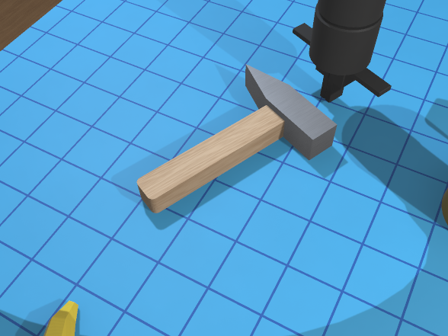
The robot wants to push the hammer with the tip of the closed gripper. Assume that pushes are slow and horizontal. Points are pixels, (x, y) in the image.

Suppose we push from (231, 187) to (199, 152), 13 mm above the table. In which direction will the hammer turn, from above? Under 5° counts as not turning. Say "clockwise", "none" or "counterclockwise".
clockwise
